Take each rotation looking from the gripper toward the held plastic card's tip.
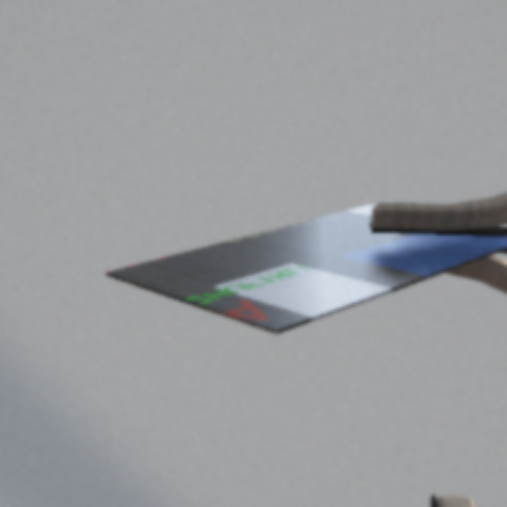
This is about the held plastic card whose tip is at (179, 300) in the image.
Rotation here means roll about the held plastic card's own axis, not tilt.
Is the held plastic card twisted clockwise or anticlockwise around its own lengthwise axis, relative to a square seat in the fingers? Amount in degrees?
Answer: 15° clockwise
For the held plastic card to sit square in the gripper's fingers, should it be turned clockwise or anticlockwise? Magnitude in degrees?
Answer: 15° anticlockwise
